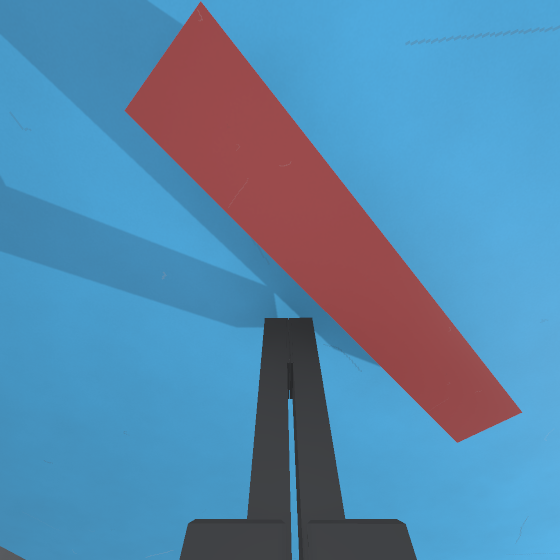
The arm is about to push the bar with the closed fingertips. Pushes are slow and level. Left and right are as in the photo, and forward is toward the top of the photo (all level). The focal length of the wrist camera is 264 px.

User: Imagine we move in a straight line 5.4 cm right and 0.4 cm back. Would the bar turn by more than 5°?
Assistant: Yes.

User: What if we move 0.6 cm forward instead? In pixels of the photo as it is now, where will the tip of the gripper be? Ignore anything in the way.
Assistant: (288, 322)

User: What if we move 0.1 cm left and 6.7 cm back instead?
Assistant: (284, 439)

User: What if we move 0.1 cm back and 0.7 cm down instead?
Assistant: (287, 327)

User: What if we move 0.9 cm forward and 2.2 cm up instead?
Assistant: (290, 354)
